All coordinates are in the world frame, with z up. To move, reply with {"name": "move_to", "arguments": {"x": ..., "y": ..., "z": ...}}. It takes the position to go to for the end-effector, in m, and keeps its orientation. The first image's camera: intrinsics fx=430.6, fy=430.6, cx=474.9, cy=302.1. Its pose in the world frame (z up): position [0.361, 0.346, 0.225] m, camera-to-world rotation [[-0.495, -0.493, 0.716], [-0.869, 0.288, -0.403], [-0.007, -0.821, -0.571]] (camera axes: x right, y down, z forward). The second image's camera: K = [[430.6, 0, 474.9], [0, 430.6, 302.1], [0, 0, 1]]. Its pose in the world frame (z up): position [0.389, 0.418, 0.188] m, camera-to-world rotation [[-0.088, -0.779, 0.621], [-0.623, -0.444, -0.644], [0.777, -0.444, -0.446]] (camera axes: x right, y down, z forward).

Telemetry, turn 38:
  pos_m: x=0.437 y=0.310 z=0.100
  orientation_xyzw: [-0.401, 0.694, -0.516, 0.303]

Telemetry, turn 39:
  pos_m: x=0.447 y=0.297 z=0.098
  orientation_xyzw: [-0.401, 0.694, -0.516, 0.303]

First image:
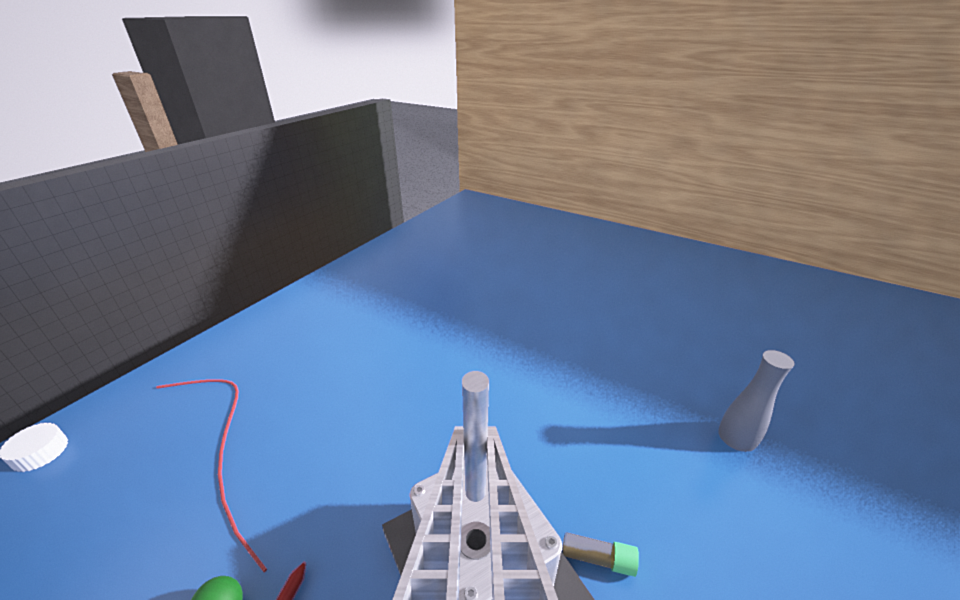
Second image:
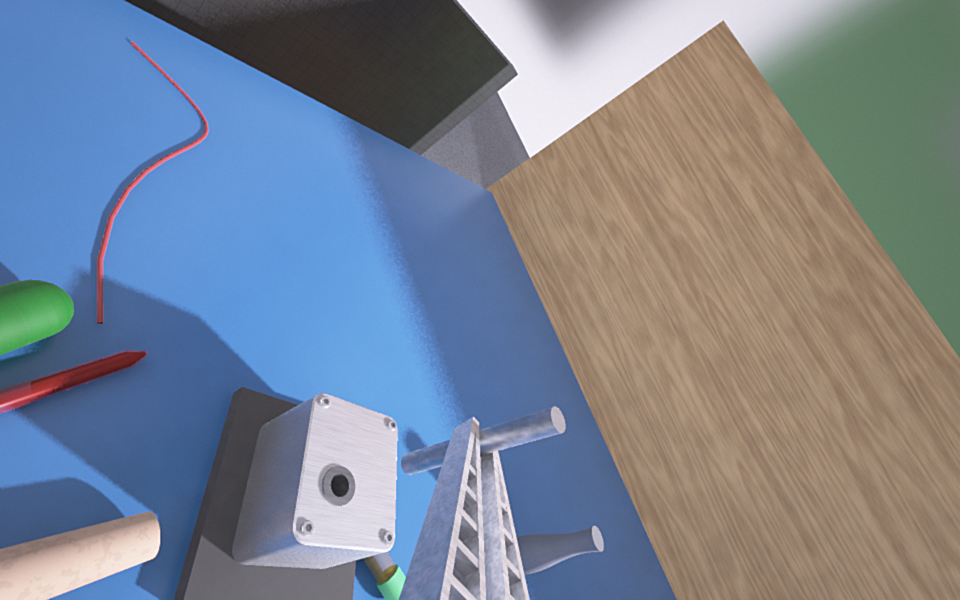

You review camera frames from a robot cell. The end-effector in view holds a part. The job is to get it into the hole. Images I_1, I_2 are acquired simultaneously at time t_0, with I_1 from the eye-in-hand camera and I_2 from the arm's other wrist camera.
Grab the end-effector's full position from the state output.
x=0.447 y=0.297 z=0.098

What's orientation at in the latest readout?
[-0.401, 0.694, -0.516, 0.303]

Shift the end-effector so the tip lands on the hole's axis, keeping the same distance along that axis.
{"name": "move_to", "arguments": {"x": 0.450, "y": 0.295, "z": 0.098}}

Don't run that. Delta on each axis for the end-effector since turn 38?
x=0.010 y=-0.013 z=-0.002
